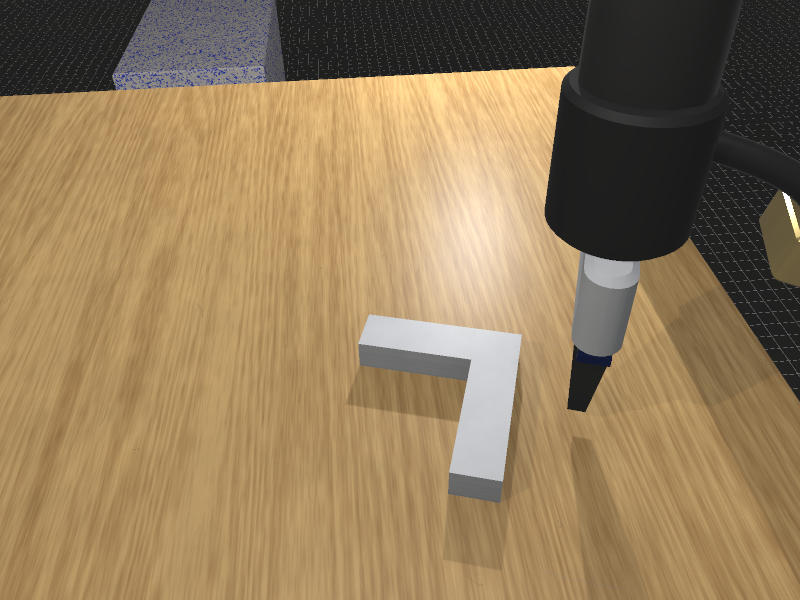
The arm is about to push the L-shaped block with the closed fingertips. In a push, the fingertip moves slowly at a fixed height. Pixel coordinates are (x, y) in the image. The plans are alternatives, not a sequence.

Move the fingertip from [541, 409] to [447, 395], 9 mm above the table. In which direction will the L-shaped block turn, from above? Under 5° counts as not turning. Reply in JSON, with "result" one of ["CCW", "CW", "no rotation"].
{"result": "CW"}

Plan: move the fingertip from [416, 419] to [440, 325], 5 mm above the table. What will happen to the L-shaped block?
It slides, and turns clockwise by about 20° (seen from above).

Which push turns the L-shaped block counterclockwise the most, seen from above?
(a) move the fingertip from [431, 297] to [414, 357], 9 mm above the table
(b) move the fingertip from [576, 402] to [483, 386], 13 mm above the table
(a)

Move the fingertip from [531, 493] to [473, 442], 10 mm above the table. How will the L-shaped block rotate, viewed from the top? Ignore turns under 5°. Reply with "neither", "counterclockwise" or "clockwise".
clockwise

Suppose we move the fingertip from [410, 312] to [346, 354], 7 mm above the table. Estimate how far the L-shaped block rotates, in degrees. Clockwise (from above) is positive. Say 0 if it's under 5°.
-24

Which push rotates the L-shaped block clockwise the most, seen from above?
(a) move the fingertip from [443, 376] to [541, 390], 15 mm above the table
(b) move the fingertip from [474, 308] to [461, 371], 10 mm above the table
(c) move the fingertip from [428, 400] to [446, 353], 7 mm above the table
(c)

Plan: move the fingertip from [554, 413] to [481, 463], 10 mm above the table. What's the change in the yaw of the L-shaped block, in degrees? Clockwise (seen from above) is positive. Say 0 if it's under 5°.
14

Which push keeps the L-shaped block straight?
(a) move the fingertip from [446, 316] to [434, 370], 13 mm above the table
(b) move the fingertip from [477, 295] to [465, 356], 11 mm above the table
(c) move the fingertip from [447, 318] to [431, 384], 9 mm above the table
(b)
